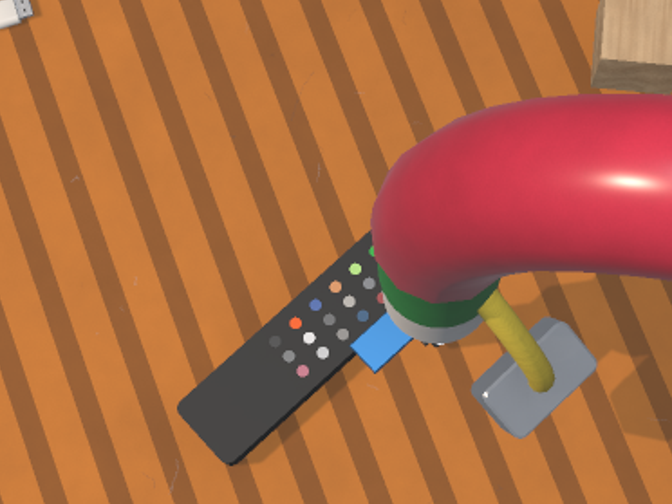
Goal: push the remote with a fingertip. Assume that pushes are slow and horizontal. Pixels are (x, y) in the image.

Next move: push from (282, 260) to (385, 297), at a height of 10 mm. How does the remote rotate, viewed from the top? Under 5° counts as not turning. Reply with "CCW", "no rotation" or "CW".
CW
